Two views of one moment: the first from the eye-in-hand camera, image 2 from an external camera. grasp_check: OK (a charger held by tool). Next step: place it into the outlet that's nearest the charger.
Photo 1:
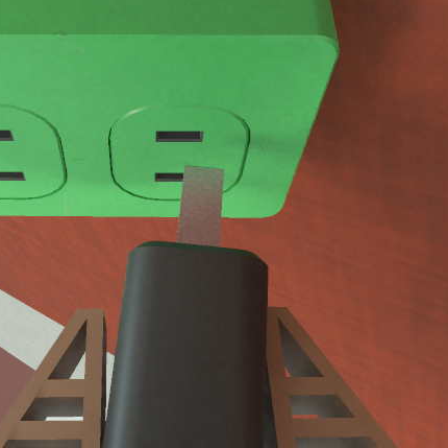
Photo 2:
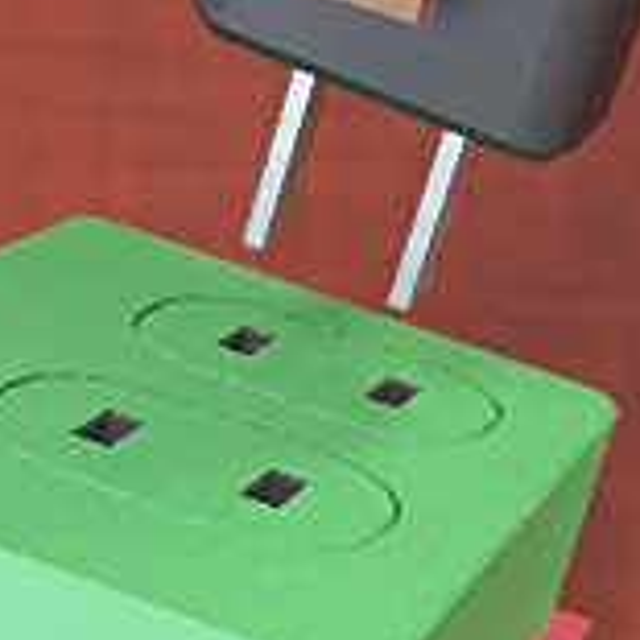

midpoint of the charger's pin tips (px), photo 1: (201, 186)
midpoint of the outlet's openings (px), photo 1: (177, 158)
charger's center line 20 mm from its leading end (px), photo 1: (191, 301)
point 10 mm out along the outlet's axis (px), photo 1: (178, 207)
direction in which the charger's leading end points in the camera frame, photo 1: [0.12, -0.89, 0.45]
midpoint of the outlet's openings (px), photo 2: (319, 366)
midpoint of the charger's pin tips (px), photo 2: (335, 269)
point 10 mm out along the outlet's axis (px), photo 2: (353, 248)
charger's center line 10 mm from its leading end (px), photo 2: (372, 155)
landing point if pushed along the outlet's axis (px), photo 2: (312, 350)
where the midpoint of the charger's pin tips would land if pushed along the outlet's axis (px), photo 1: (199, 152)
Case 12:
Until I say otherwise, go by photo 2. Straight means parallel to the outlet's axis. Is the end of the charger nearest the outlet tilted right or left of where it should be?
left
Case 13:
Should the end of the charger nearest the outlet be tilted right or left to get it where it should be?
right
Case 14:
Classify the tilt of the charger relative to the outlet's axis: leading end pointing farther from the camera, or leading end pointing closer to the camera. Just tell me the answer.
farther
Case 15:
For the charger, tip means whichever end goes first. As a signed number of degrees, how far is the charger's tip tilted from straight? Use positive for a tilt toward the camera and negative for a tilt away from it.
-7°
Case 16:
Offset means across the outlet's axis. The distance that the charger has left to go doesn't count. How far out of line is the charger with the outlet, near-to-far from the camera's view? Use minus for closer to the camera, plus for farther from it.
+4.0 mm
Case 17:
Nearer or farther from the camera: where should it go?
nearer
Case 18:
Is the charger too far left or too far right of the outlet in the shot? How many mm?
Left, 0.9 mm
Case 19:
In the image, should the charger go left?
No
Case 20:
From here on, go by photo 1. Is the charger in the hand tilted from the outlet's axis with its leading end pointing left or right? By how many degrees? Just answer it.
6° right
